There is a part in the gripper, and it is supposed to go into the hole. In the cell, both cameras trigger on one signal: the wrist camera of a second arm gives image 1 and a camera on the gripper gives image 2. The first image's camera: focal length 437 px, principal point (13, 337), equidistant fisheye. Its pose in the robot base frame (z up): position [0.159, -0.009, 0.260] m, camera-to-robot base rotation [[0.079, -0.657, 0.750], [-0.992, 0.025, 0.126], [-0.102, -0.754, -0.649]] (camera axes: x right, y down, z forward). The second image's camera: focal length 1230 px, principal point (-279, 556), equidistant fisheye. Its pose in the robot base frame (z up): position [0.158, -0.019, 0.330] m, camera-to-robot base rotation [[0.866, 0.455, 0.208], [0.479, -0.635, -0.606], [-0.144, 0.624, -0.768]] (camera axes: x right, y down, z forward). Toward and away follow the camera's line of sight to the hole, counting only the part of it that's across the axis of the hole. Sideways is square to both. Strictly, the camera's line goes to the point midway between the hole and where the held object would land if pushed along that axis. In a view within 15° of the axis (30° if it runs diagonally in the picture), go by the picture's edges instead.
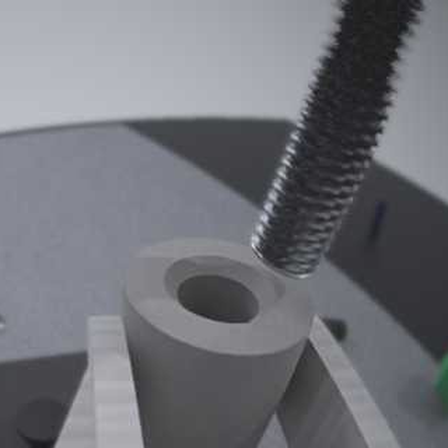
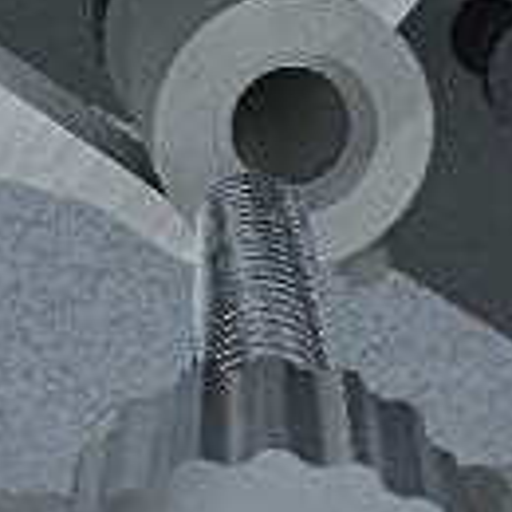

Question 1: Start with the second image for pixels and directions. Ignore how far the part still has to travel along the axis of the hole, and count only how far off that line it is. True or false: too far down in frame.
True

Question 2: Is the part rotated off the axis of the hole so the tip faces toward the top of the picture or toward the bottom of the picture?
up

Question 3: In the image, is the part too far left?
Yes

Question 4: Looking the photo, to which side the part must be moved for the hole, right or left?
Right

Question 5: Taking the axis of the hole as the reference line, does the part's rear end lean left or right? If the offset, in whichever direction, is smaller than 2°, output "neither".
left

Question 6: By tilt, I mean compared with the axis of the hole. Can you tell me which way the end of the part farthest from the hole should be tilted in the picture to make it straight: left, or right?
Right
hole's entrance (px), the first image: (221, 285)
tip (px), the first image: (282, 255)
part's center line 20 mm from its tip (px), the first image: (343, 114)
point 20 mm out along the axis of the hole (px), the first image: (243, 133)
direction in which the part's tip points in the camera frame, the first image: [-0.02, 0.64, 0.76]
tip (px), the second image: (253, 222)
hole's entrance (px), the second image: (297, 134)
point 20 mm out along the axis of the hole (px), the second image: (368, 226)
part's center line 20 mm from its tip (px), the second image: (261, 336)
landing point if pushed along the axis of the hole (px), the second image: (241, 201)
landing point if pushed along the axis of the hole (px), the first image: (274, 285)
